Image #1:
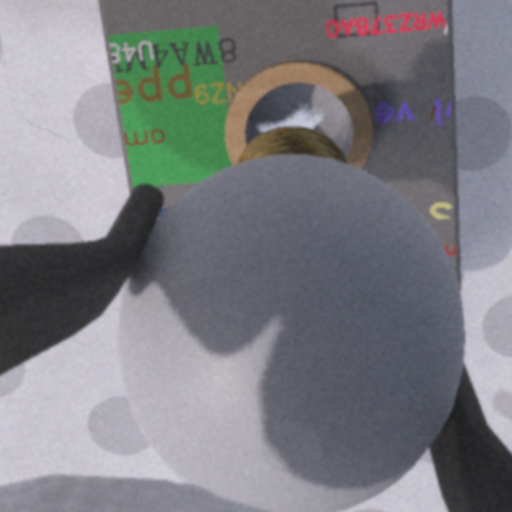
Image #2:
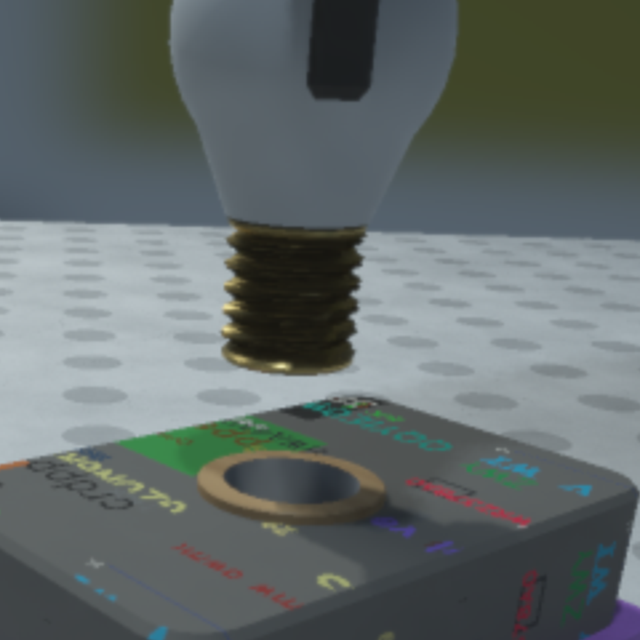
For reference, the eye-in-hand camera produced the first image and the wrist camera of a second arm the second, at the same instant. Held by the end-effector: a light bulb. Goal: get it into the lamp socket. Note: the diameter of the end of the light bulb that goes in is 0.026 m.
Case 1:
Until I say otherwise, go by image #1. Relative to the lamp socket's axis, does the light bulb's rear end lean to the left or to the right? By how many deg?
right, 1 degree

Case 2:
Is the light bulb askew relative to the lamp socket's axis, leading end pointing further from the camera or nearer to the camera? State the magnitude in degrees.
nearer, 1 degree

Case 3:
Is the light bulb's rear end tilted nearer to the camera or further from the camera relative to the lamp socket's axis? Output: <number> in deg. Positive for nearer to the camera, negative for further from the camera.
-1

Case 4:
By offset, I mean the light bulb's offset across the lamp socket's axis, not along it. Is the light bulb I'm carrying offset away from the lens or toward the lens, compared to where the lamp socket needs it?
It's offset away from the lens.

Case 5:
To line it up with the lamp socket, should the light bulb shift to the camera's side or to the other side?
the camera's side
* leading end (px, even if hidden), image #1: [292, 178]
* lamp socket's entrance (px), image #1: [298, 134]
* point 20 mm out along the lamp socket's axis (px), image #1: [298, 161]
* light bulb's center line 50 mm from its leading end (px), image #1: [292, 302]
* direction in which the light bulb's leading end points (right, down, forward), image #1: [-0.02, -0.27, 0.96]
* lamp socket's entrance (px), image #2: [291, 479]
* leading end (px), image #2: [286, 359]
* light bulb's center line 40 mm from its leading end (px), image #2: [304, 133]
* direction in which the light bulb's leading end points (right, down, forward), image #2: [-0.04, 0.91, 0.41]
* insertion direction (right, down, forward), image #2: [-0.04, 0.92, 0.40]
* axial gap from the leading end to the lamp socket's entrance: 24 mm
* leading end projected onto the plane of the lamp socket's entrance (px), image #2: [276, 479]
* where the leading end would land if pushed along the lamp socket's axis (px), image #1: [292, 144]
